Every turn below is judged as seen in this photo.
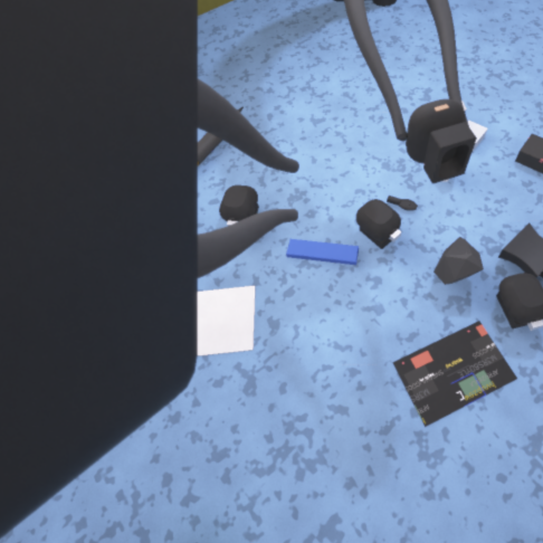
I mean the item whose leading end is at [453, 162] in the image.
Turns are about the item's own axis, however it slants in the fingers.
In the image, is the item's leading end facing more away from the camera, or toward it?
toward
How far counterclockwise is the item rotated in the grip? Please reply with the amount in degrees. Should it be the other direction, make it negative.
6.4
